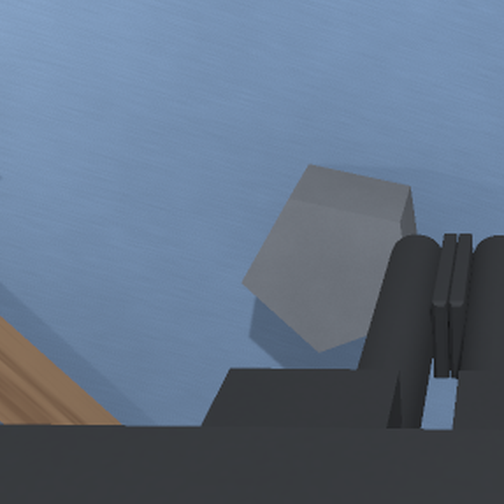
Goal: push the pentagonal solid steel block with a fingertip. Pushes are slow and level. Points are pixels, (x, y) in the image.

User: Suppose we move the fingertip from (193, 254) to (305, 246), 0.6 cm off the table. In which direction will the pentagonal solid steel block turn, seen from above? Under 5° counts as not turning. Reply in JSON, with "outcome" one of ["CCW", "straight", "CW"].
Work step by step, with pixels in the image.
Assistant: In the image, it goes mostly right.
The center of mass is at (340, 255). Projected to the push's height, it's at (345, 243).
The push's line passes through the center of mass.
Pushing right, through the center of mass, slides it with almost no turn.
Answer: {"outcome": "straight"}
